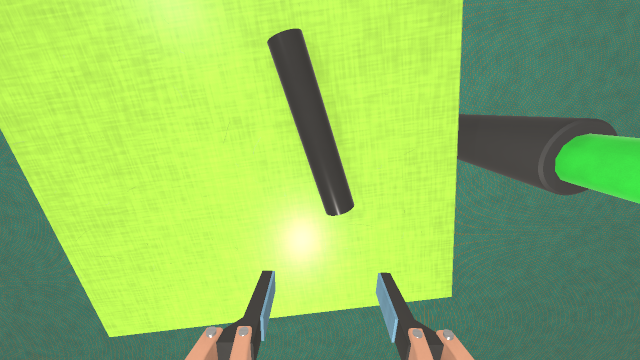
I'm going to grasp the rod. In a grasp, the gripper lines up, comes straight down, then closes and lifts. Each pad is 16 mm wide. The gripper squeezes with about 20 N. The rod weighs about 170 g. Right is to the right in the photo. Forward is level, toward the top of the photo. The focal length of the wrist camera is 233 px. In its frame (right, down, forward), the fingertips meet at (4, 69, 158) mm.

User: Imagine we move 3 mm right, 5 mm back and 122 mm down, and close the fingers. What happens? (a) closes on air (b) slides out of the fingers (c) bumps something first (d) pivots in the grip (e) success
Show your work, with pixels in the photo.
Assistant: Open fingertips: (295, 211) and (353, 213)
Their height above the table: 22 mm
Way in: clear.
The fingers overlap it by 14 mm from their tips.
They meet a corner or a slope.
That's too steep for friction to hold.
Answer: b

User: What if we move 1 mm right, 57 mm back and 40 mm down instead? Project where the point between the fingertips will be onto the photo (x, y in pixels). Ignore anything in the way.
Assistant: (325, 302)

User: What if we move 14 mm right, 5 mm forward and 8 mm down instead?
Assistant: (345, 267)

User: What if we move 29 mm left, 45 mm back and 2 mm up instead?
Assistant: (286, 335)

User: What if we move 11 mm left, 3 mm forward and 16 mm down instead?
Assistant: (310, 263)

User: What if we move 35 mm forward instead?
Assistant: (326, 236)

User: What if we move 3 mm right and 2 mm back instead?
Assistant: (330, 284)

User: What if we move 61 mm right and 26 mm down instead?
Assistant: (401, 258)

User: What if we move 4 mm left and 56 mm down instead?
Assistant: (319, 238)
